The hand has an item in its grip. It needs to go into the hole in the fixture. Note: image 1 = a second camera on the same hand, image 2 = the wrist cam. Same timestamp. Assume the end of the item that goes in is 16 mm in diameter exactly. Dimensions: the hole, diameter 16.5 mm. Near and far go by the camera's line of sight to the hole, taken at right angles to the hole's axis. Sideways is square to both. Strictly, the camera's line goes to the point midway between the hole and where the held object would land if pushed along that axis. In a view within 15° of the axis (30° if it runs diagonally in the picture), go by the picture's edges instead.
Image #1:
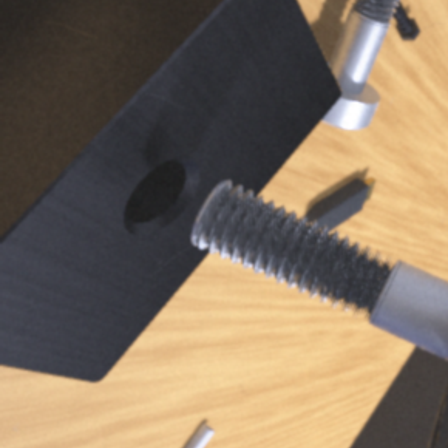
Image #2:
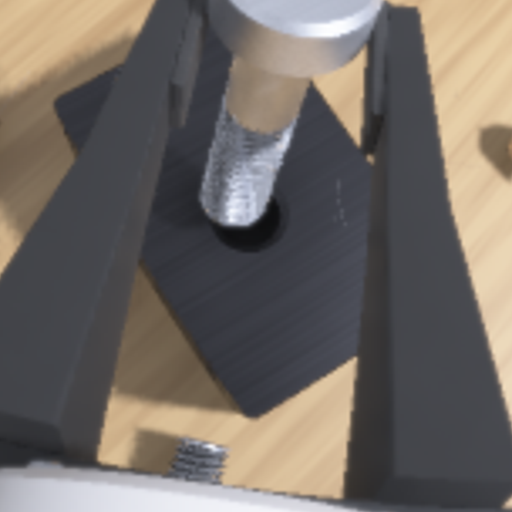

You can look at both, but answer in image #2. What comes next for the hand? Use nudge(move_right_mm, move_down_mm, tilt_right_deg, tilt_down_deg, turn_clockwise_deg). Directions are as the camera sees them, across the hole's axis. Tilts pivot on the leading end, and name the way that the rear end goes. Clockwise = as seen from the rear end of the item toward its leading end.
nudge(4.8, 0.8, -5, 18, 0)

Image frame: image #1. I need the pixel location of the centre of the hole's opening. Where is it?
[163, 197]

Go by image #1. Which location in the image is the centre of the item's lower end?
[209, 211]

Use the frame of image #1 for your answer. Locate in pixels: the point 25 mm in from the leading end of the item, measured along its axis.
[316, 260]

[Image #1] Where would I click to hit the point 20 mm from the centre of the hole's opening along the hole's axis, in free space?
[229, 245]

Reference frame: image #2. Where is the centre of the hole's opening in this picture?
[248, 213]

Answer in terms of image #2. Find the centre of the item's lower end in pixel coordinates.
[232, 199]

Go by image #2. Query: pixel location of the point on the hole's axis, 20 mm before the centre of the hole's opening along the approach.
[254, 197]

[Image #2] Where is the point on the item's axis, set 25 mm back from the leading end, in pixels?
[249, 144]

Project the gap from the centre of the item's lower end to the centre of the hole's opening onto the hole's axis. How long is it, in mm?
13.1 mm

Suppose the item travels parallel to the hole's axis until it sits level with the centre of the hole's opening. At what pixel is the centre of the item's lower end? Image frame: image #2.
[230, 209]

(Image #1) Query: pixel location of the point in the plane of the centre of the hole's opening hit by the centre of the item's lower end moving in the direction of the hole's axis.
[166, 179]

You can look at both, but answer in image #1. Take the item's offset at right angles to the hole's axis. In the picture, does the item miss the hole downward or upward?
It misses upward in the picture.
